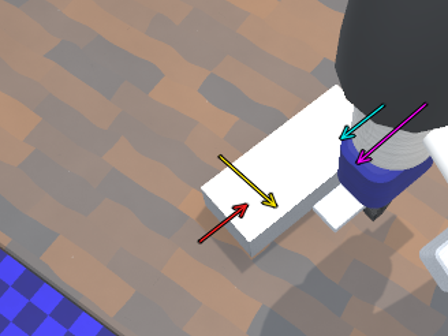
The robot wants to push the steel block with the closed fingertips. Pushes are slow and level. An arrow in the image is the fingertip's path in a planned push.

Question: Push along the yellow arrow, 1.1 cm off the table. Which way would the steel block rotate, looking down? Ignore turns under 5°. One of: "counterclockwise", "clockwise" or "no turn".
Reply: counterclockwise
